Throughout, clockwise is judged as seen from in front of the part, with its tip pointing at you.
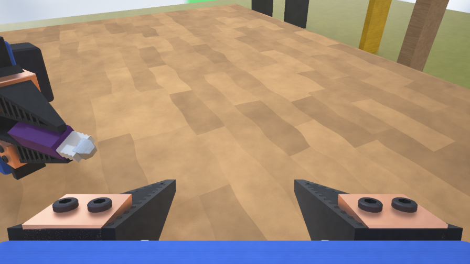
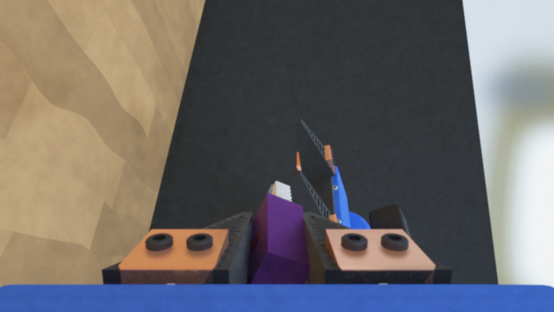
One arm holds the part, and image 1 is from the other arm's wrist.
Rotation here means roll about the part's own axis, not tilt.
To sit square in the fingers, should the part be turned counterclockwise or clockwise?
Clockwise
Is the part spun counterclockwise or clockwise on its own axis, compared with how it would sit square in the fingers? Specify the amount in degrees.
Counterclockwise, 24°
